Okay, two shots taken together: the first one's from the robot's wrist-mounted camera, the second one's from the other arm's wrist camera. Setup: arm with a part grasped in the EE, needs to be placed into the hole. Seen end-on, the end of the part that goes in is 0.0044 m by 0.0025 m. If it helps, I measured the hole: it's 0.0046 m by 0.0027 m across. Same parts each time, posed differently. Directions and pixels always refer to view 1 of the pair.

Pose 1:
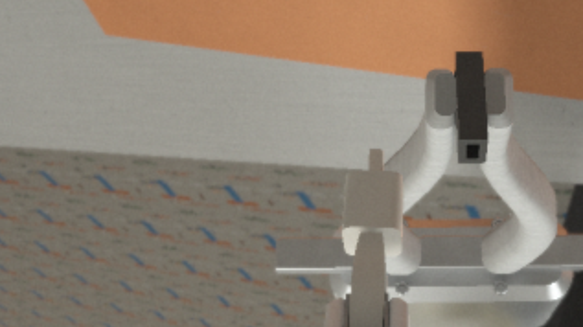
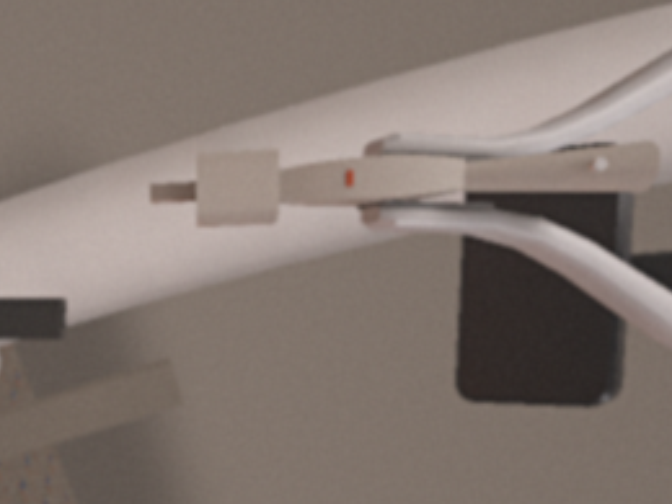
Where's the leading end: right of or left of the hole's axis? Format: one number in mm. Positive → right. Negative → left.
-18.7

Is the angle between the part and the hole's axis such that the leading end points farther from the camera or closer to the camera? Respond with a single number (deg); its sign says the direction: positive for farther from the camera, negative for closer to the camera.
-3

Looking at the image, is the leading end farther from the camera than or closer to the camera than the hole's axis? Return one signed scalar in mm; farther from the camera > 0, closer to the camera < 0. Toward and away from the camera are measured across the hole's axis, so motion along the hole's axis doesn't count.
-14.2

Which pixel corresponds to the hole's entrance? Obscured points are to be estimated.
(472, 151)

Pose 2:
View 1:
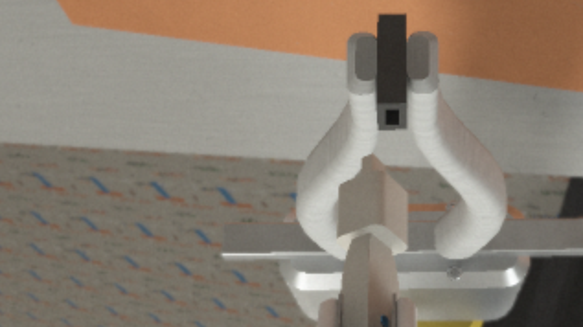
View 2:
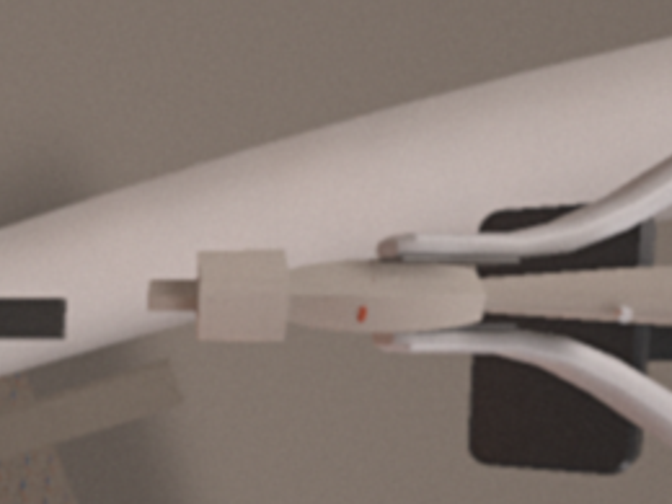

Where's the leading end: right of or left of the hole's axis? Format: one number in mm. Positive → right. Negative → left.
-3.4

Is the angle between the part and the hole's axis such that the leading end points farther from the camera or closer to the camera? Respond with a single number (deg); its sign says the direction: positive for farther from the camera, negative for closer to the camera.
0

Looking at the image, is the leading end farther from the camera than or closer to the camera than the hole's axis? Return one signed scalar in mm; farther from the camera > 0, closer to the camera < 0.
-1.1

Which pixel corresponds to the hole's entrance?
(392, 117)

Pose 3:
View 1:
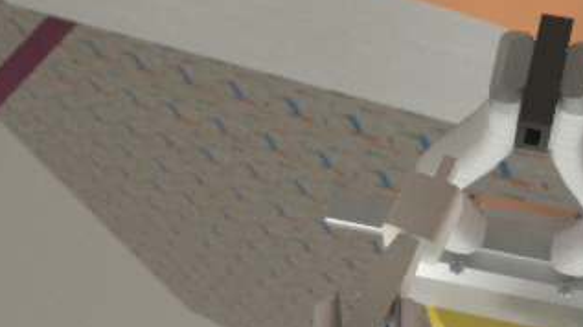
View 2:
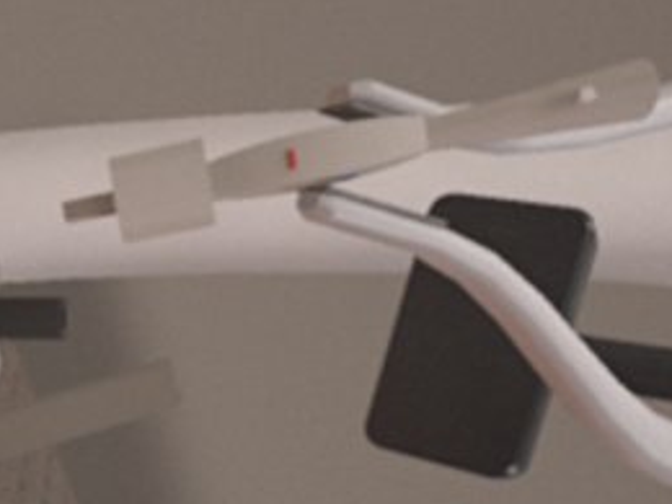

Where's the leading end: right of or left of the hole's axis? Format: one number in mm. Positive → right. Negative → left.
-12.8

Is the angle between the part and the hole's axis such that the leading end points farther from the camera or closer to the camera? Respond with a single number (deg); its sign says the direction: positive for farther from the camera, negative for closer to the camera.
-3

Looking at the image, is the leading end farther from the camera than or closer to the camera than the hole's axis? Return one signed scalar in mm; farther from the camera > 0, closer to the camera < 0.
11.2

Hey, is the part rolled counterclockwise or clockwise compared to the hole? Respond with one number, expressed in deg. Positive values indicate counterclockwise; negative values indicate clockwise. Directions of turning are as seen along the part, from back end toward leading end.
0

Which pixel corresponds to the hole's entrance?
(532, 137)

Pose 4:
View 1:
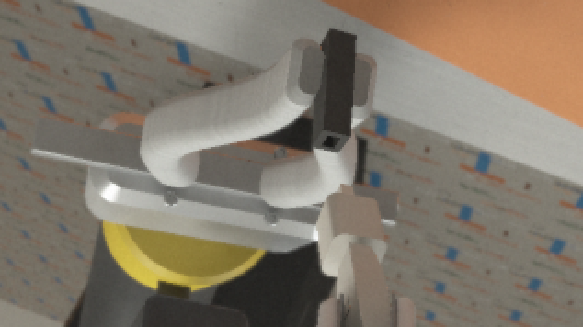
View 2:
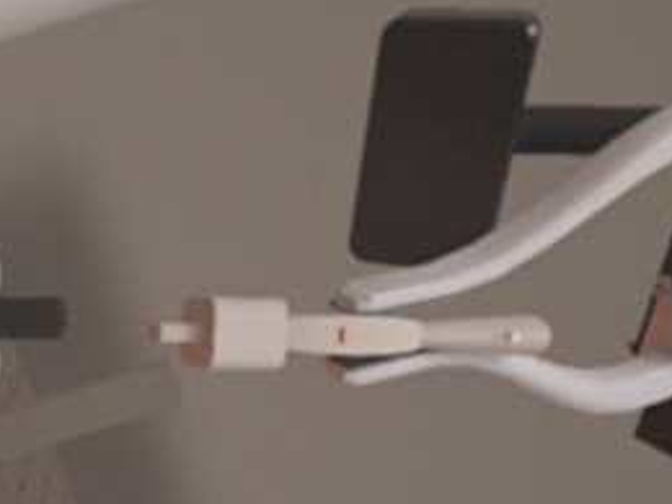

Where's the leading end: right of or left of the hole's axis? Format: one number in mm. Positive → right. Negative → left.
3.0

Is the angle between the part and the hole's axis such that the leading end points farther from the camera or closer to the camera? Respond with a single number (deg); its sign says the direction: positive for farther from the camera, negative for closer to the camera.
25

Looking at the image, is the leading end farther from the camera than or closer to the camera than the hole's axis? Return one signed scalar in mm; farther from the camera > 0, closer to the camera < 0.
-3.4

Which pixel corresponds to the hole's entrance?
(330, 142)

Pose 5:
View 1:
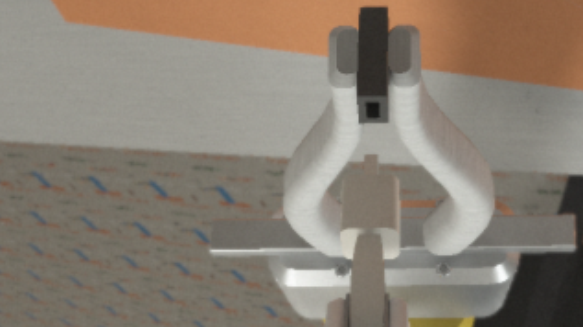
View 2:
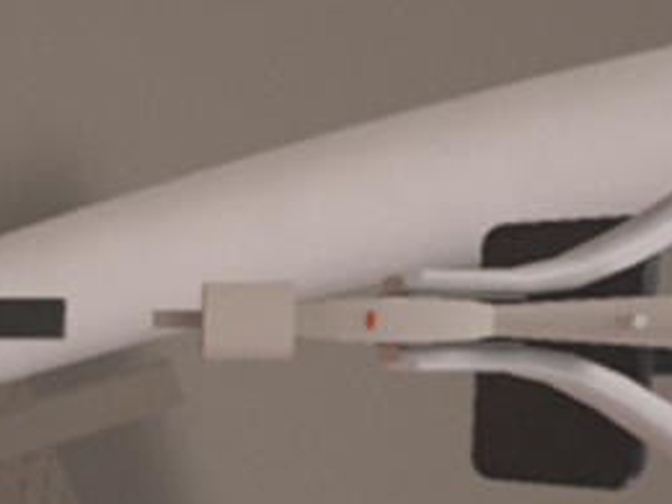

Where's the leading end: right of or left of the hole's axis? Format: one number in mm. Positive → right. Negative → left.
0.0

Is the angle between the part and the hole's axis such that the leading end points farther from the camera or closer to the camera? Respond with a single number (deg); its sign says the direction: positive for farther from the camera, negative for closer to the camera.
0

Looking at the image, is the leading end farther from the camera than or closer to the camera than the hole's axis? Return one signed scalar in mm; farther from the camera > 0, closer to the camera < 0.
0.0

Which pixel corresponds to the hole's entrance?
(372, 110)
